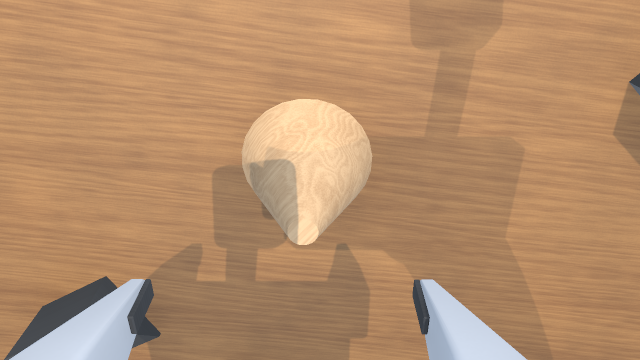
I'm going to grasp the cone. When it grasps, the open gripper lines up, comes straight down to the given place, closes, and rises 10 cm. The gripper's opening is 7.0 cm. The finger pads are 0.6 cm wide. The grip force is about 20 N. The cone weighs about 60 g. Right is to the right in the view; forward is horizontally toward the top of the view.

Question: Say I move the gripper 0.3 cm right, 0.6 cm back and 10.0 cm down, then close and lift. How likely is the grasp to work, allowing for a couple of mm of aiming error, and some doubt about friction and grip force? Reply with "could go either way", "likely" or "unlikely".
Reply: unlikely

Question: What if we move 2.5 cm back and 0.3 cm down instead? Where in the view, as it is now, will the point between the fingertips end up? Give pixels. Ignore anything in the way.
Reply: (286, 346)

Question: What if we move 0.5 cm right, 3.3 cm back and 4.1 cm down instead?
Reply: (305, 282)
